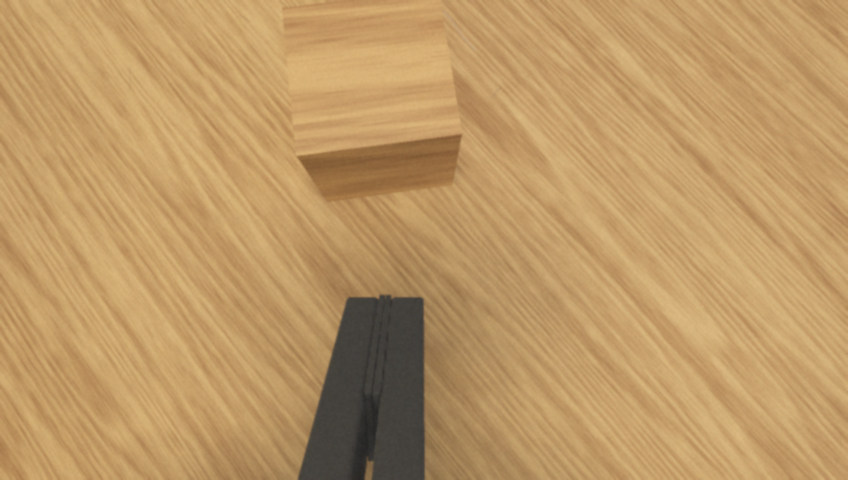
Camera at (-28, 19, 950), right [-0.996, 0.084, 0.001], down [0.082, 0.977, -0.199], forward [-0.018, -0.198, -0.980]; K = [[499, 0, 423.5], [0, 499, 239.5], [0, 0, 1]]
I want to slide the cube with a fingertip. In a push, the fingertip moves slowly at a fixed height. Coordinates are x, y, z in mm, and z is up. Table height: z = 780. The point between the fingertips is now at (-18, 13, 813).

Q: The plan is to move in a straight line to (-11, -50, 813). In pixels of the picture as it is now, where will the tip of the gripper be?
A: (347, 107)

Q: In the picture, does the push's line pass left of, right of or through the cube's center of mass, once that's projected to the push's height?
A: Left of it

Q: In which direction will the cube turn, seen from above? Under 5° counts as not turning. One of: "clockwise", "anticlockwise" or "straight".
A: clockwise

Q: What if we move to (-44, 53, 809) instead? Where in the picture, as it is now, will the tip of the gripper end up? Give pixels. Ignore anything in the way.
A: (494, 466)

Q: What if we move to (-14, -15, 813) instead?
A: (364, 222)

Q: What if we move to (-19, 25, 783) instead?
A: (397, 363)

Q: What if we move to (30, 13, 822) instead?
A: (193, 338)

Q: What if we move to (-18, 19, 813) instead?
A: (388, 346)
